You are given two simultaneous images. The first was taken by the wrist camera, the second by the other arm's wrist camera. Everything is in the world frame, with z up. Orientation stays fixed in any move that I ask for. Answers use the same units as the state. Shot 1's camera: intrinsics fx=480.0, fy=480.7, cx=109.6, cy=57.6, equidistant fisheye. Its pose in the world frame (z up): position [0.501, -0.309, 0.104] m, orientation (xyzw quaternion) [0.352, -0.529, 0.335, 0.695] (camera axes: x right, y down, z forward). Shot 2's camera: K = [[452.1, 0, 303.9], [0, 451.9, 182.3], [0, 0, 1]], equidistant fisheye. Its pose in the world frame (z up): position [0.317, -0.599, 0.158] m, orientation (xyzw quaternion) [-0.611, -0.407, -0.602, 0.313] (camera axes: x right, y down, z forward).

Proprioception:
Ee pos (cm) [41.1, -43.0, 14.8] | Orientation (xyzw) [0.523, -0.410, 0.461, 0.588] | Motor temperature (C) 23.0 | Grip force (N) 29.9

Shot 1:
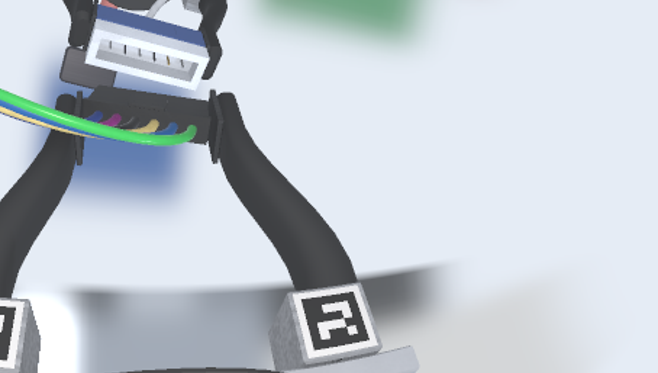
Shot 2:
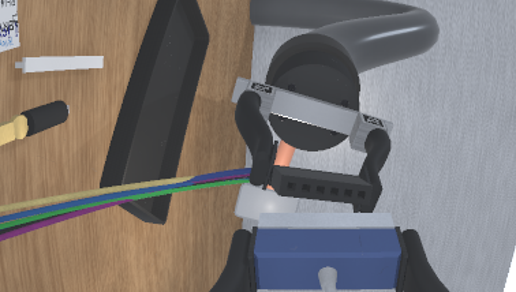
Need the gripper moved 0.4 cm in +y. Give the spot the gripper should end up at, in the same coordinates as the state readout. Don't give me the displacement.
[41.1, -42.6, 14.8]
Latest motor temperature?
23.0 C
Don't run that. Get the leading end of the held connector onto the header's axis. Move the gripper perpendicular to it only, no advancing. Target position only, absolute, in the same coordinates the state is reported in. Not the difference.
[41.4, -43.0, 14.7]
